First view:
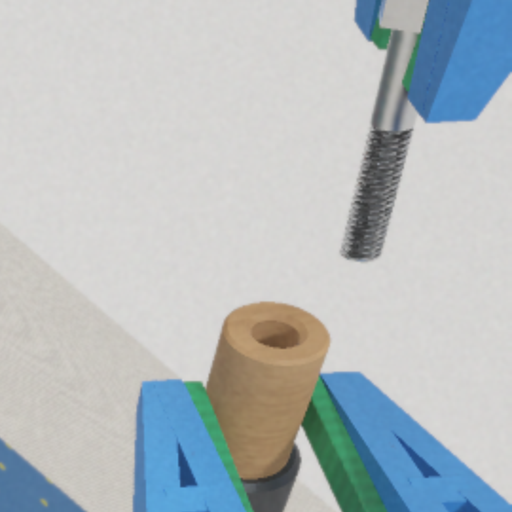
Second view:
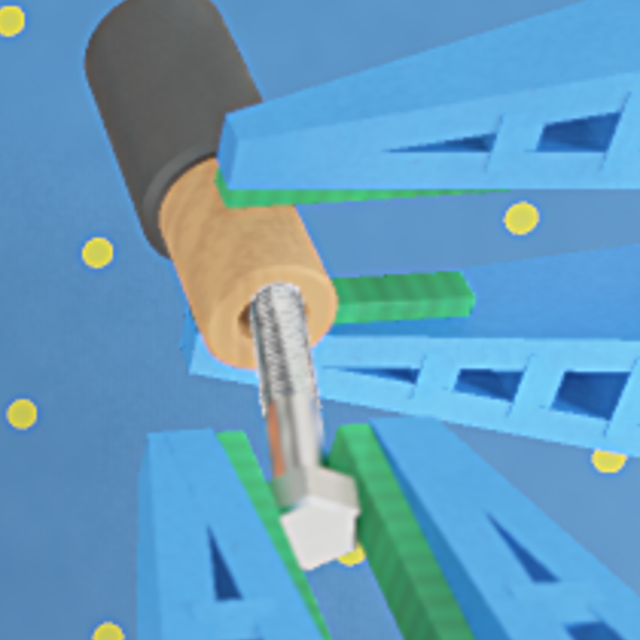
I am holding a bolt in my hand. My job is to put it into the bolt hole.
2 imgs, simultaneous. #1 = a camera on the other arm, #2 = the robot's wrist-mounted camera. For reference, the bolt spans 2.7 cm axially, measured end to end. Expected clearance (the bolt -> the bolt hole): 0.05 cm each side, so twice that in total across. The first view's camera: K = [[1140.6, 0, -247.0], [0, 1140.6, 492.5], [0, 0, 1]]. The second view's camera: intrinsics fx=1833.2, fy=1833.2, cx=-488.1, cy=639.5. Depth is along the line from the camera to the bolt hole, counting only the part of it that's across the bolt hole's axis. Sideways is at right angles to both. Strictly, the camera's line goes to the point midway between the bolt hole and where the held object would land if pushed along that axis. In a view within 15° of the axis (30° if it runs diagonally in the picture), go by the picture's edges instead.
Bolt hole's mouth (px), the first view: (276, 330)
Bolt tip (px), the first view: (360, 254)
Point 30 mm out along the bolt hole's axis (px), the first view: (363, 58)
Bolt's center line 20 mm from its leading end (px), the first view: (408, 55)
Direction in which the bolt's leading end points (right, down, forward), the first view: [0.09, 0.80, 0.60]
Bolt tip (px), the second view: (275, 301)
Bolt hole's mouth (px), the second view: (270, 321)
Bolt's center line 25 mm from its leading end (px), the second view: (307, 520)
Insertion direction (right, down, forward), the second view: [0.03, -0.72, 0.69]
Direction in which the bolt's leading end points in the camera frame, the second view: [0.19, -0.73, 0.66]
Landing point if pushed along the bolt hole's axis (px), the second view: (252, 249)
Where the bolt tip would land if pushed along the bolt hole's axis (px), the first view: (339, 310)
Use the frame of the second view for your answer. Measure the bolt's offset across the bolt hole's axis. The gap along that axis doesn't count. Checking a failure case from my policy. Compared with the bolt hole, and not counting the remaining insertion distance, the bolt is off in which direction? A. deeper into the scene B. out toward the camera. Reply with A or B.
B
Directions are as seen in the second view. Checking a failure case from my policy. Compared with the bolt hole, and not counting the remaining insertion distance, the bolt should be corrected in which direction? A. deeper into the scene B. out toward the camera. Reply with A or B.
A
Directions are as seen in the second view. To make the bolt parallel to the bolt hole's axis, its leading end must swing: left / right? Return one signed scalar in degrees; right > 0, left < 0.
-8.6
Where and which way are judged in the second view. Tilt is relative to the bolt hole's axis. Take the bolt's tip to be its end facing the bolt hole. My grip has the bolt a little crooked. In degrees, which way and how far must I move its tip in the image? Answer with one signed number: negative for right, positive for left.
8.6°
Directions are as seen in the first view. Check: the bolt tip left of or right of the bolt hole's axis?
Right
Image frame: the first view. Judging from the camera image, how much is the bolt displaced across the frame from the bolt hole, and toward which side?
5.3 mm toward the right
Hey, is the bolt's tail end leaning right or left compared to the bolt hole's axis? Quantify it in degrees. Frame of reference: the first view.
Left, 5.2°
